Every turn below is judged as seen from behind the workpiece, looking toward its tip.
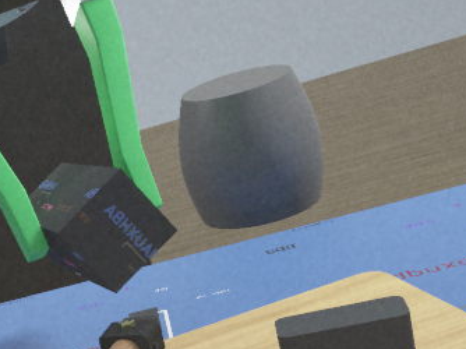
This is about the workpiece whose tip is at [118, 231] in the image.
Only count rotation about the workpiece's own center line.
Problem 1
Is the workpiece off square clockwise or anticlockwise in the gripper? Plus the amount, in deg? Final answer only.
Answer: 26° clockwise
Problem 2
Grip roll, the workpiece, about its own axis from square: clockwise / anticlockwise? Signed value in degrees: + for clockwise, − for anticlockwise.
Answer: 26
